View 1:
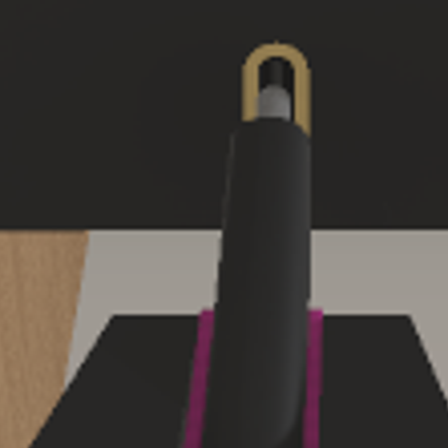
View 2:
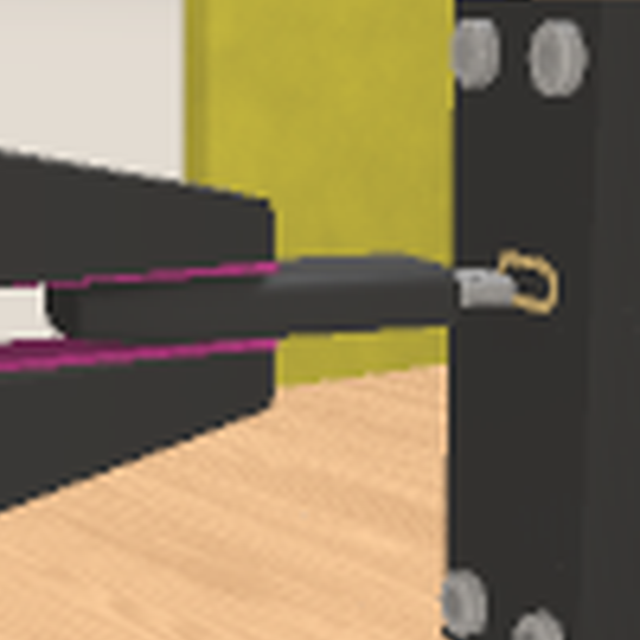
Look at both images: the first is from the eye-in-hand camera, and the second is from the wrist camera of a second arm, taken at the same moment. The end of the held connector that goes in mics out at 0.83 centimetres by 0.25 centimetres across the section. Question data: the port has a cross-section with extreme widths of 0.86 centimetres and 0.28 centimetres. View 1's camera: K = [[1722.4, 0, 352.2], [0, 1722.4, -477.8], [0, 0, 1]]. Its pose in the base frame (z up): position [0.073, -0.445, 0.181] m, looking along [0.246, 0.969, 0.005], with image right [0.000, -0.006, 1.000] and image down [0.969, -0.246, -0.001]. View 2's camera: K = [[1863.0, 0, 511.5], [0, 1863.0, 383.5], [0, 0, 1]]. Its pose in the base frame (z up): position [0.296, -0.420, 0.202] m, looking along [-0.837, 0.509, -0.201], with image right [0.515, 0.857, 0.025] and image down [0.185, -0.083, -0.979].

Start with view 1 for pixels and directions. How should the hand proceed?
It's lined up and straight, so guide it straight in.
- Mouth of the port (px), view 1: (276, 105)
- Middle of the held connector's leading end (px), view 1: (273, 133)
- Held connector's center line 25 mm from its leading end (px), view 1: (260, 378)
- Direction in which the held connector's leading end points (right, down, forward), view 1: [-0.01, -0.25, 0.97]
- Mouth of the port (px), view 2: (526, 282)
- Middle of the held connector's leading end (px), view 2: (493, 285)
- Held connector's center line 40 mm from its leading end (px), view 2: (74, 308)
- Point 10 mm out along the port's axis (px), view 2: (433, 288)
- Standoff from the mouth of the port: 3.6 mm
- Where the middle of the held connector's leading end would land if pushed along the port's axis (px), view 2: (526, 282)
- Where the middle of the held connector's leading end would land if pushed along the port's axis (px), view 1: (275, 106)
